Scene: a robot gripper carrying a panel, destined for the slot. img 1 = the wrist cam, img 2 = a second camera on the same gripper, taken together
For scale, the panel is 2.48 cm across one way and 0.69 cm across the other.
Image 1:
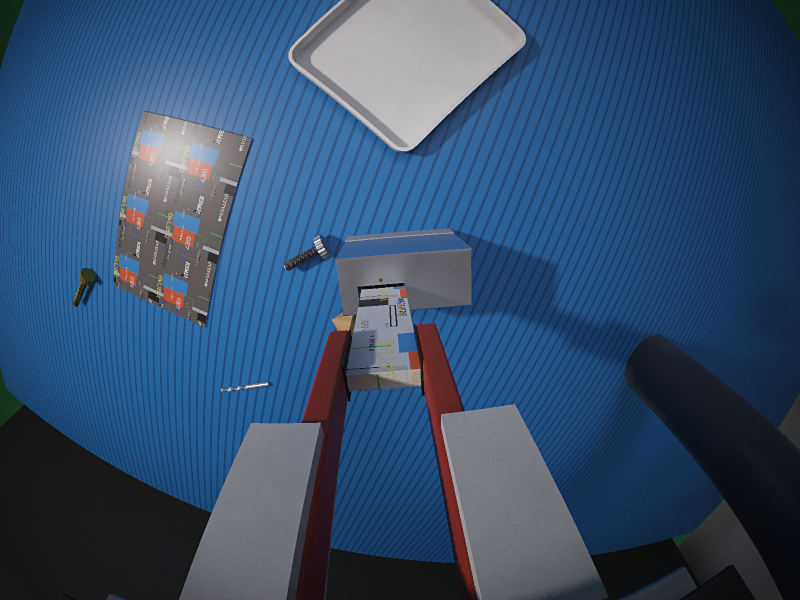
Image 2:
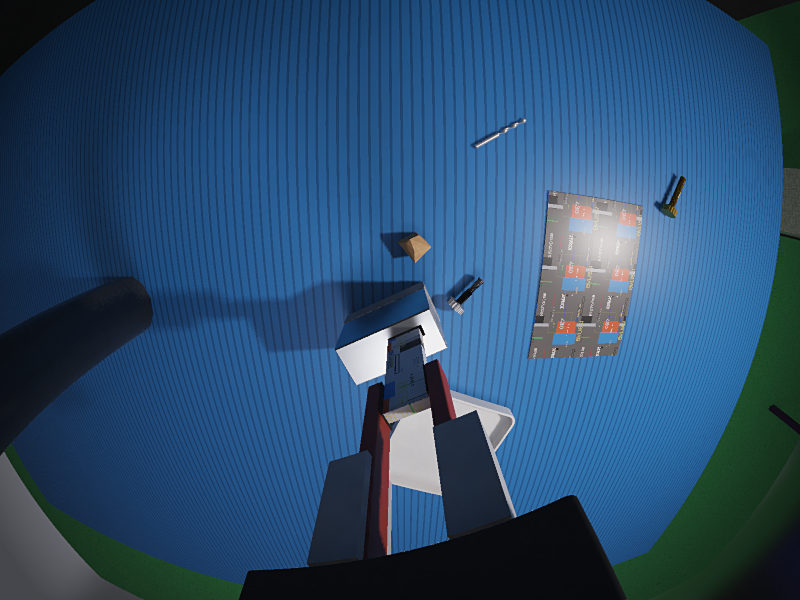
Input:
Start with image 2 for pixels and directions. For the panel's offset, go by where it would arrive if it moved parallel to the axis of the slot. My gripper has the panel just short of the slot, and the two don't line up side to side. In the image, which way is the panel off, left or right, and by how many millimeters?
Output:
Left, 1.1 mm
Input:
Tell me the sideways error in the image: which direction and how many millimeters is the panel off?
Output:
Left, 1.1 mm
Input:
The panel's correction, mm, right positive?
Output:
1.1 mm
